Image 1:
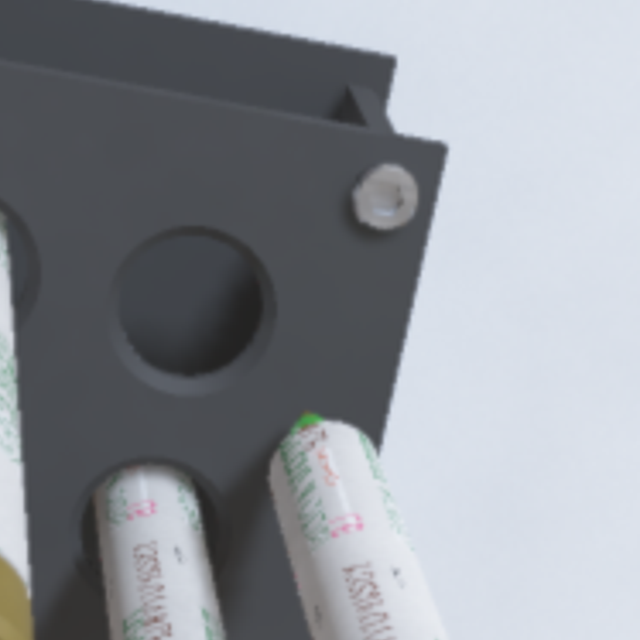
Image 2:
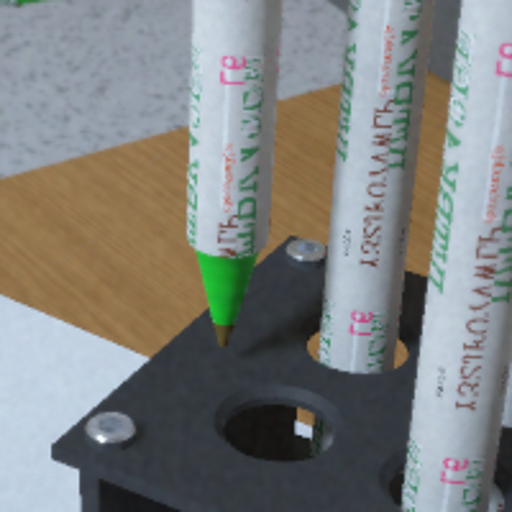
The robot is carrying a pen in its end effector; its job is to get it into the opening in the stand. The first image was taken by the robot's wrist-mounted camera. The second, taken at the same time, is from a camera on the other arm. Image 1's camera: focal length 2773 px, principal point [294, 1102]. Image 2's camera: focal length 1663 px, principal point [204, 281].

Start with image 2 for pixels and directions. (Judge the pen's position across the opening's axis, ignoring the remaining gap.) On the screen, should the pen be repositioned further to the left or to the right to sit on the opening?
It should be repositioned further to the right.

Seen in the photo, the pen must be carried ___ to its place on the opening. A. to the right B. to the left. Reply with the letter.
A

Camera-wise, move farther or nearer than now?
Nearer

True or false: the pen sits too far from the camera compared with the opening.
True

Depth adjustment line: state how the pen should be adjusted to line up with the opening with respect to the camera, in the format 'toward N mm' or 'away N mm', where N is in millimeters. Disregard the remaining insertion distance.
toward 12.8 mm
